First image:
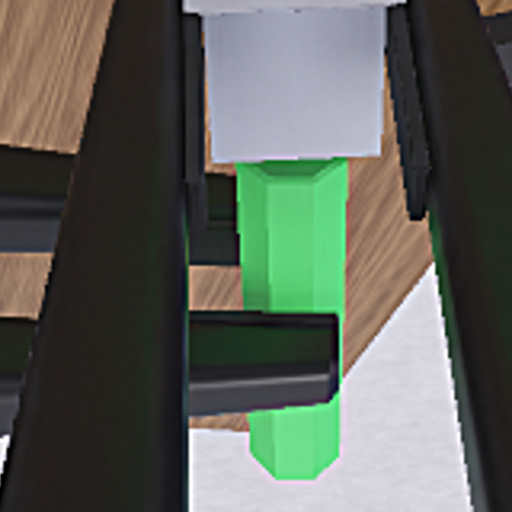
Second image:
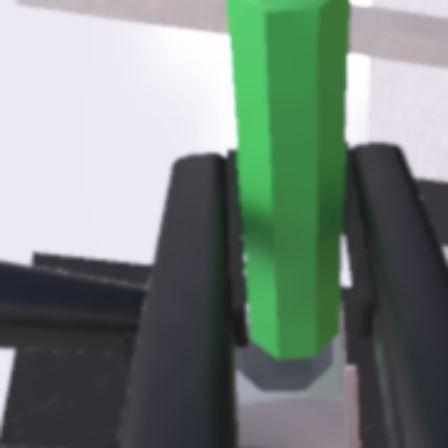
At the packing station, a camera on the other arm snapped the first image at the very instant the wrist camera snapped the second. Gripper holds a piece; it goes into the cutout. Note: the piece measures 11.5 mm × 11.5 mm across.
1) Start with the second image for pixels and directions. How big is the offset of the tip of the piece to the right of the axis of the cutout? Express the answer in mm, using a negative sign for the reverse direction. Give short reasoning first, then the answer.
Leading end at (293, 322), cutout at (284, 349)
Gap along the axis ≈ 6.0 mm
Pushed straight in, it lands at (297, 348)
Its miss has a component of 12.7 px to the right
Scale that way ≈ 7.4 px/mm
Offset = 12.7 / 7.4 = 1.7 mm
Answer: 1.7

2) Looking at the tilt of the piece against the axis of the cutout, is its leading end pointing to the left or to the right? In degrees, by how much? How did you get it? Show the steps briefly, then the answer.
Leading end at (293, 322)
50 mm back along its center line: (287, 19)
If it were straight, that would be at (256, 20)
The difference has a component of 30.6 px to the right
At about 10.39 px/mm, that's 30.6 / 10.39 = 2.9 mm
Its back end leans asin(2.9 / 50) = 3° that way, so its leading end points to the left
Answer: 3° left
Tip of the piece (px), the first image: (292, 139)
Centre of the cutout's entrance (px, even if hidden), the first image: (292, 106)
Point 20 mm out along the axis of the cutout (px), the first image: (294, 246)
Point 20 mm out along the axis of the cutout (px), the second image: (271, 256)
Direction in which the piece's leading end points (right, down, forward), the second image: [-0.01, 0.71, 0.71]
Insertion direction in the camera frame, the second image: [0.05, 0.70, 0.71]
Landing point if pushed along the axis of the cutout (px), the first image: (291, 95)

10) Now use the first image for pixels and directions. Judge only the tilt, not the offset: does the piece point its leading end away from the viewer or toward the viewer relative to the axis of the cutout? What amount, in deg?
3° toward

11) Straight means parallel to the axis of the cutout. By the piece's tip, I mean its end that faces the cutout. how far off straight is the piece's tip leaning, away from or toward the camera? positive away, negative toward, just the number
-3°
